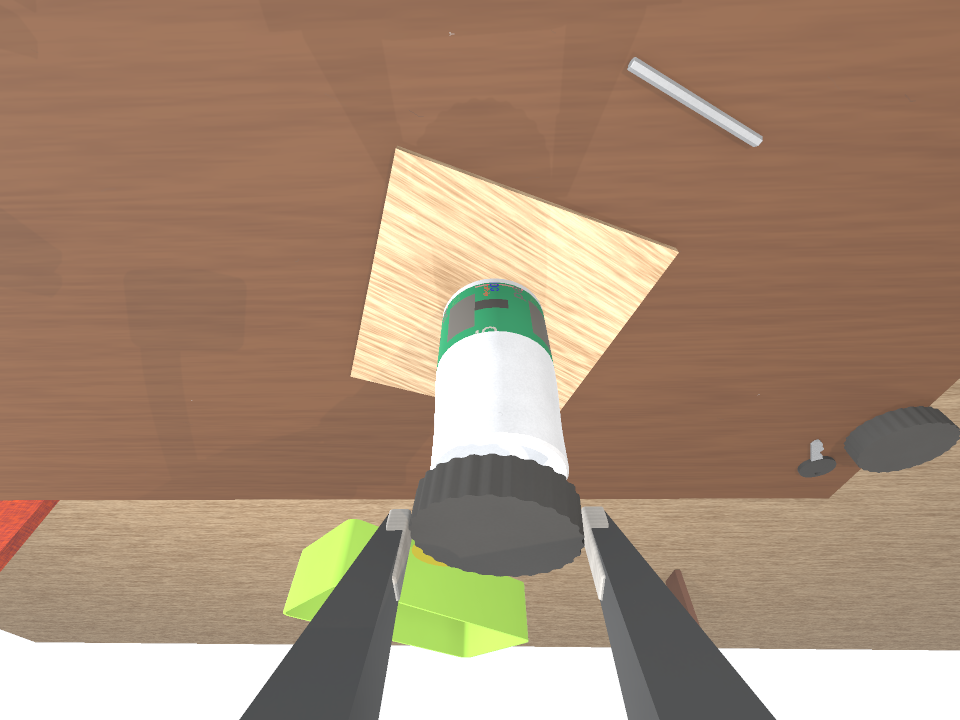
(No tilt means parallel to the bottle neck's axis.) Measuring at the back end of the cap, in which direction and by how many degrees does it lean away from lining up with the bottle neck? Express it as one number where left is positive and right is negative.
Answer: +5°

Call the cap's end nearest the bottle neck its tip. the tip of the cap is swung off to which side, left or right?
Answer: right

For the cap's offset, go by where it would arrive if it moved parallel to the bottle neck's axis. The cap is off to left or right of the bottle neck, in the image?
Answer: Left

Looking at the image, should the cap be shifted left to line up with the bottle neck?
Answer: No
